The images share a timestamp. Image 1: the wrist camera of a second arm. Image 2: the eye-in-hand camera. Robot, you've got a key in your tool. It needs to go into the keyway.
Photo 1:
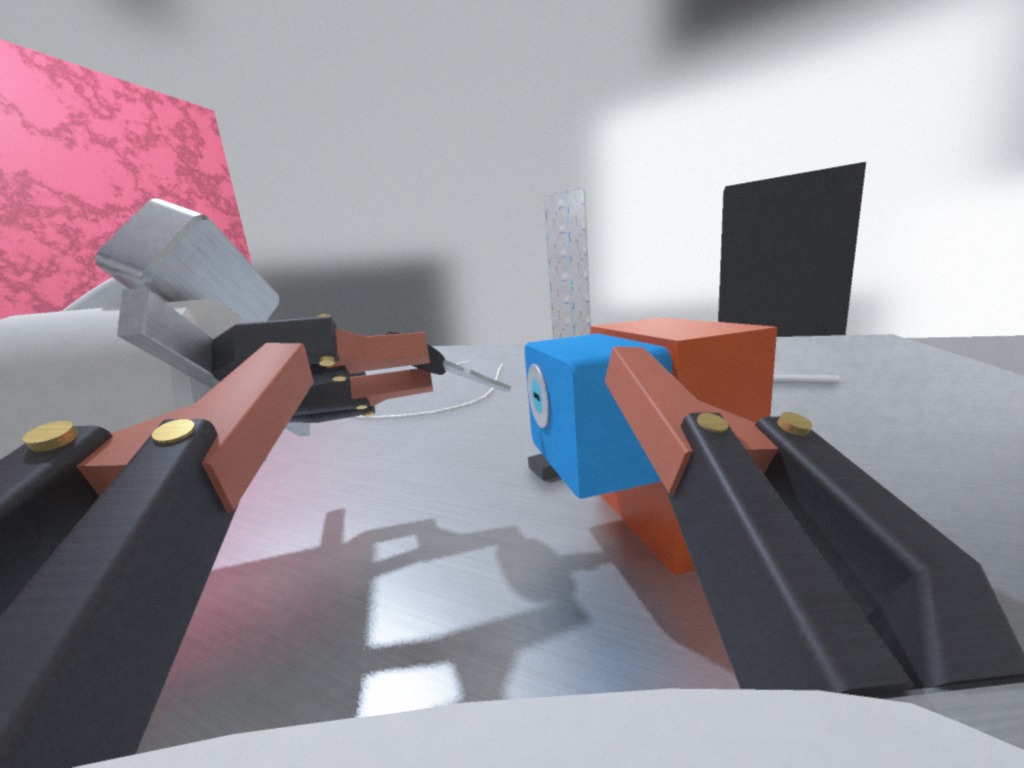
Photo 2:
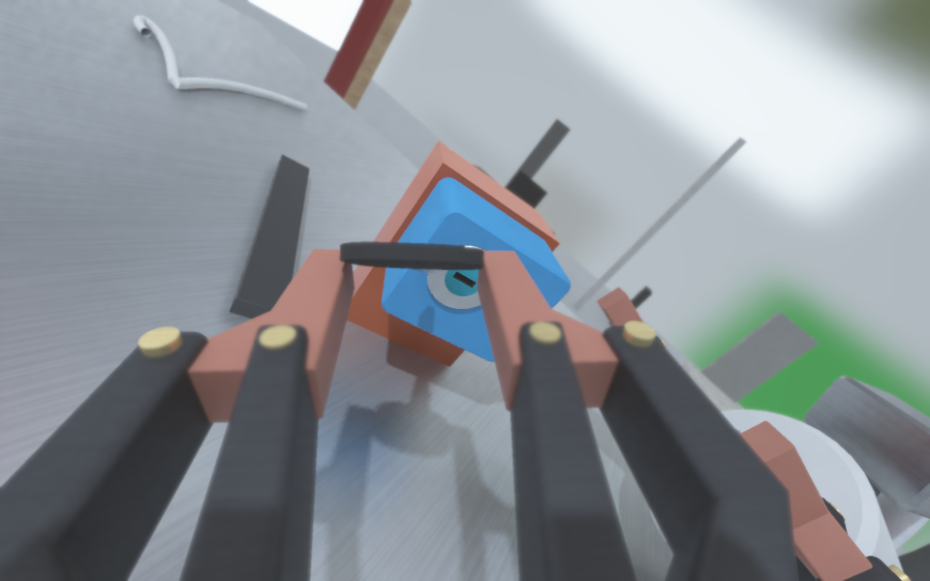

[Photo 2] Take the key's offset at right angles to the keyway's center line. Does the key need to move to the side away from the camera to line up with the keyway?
Yes
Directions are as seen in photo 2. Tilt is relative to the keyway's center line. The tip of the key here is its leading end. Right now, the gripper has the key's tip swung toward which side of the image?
Right
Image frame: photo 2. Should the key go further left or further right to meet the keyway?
right
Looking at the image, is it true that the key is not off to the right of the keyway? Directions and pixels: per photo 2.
Yes
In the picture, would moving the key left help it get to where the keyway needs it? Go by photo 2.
No
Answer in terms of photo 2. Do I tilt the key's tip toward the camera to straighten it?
Yes.
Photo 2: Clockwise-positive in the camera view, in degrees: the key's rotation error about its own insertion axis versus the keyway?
-32.2°
